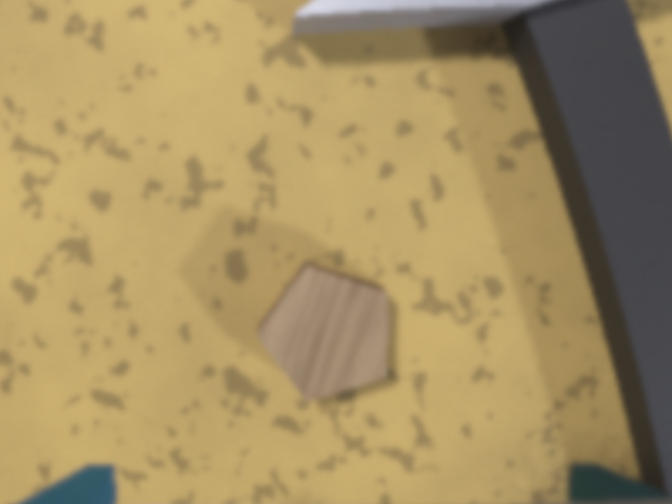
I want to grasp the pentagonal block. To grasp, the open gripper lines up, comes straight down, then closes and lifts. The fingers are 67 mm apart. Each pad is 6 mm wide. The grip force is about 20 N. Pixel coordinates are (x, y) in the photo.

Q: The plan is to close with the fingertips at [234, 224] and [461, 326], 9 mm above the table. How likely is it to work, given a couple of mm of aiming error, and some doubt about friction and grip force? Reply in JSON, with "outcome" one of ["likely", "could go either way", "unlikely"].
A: {"outcome": "could go either way"}
